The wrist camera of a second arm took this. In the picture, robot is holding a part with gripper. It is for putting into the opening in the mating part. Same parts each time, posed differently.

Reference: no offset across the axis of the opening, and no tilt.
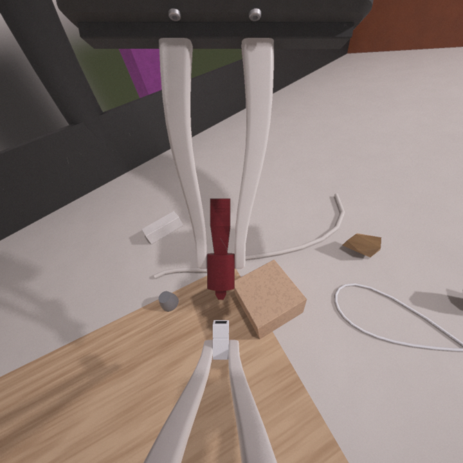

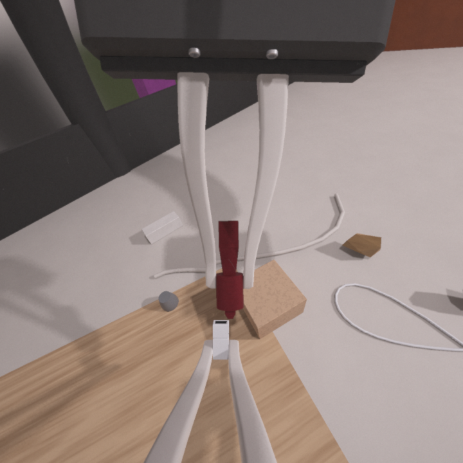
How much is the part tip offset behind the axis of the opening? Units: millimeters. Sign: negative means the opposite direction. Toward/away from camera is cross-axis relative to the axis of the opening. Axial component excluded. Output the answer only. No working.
2.1
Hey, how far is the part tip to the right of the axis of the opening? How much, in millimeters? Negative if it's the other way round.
6.3
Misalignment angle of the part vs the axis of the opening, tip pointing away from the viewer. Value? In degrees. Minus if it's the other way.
0

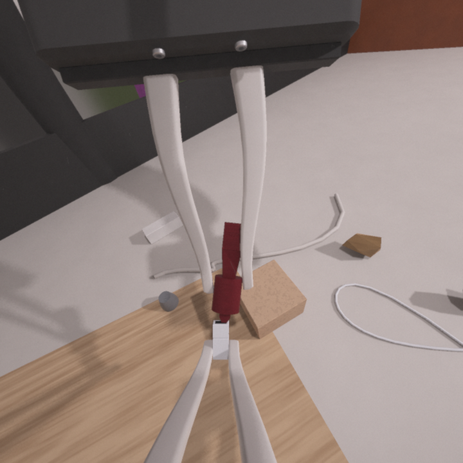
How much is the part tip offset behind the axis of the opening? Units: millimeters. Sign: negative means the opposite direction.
-0.6
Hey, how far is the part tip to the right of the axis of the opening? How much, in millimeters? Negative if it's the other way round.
2.1
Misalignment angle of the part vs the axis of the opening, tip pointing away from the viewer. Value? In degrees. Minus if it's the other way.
-1

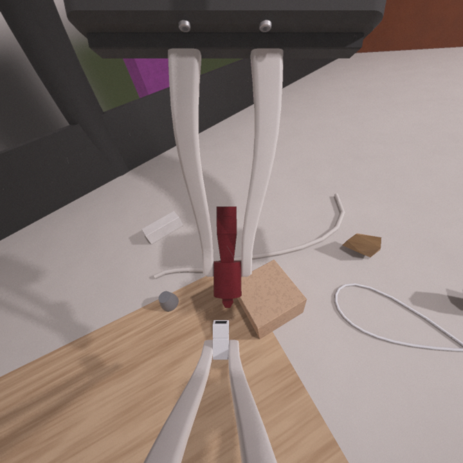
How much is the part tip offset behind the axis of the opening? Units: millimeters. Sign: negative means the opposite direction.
-1.3
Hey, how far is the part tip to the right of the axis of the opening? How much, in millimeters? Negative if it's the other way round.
4.5
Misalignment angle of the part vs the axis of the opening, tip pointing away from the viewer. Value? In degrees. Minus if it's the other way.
-2

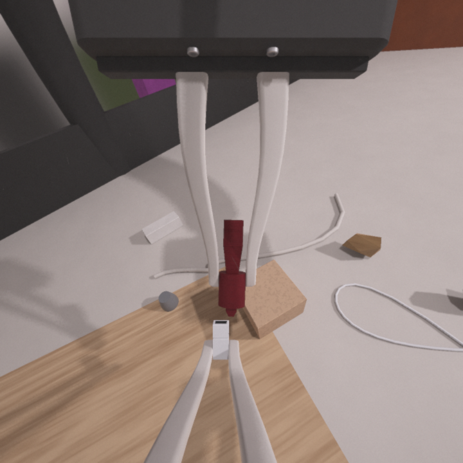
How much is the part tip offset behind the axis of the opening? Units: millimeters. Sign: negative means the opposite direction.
4.0
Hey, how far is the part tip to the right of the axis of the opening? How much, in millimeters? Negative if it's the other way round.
6.9
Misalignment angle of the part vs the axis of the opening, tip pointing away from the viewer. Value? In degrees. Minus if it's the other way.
0

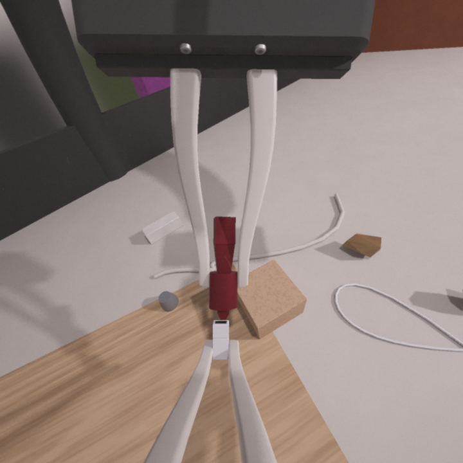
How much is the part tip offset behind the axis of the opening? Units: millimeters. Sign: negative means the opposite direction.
-4.1
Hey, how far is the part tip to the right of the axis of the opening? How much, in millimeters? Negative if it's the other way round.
1.4
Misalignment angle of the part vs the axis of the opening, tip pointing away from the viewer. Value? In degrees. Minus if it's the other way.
-4

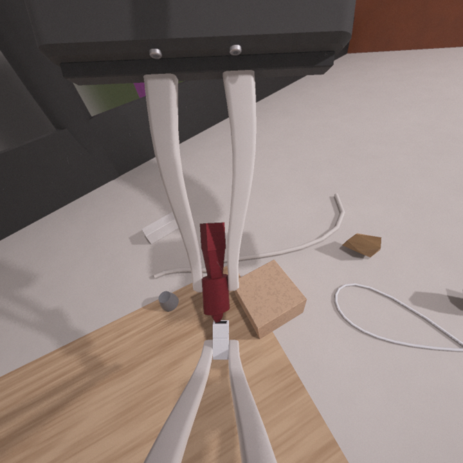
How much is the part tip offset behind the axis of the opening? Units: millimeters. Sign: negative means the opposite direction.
0.5
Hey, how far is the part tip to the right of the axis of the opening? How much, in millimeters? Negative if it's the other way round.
-2.2
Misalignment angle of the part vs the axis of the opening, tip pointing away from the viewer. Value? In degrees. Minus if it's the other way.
0

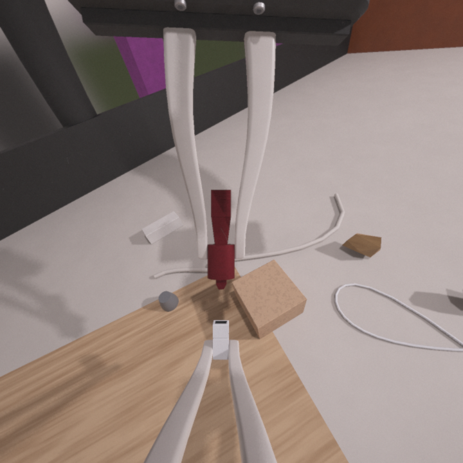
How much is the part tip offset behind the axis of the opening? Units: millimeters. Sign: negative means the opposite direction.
2.5
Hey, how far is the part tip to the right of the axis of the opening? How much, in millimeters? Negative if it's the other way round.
0.2
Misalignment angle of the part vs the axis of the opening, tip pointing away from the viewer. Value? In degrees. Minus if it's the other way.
0
